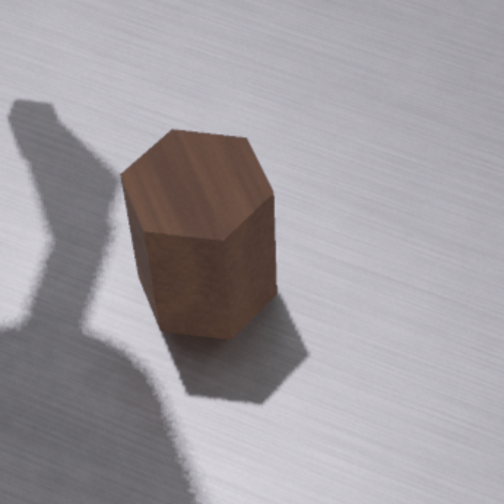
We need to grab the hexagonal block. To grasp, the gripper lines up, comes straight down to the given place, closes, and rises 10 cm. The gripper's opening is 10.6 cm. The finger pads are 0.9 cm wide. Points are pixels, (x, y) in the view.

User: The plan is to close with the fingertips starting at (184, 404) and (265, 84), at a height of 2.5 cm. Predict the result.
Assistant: It's held firmly, and lifts cleanly.
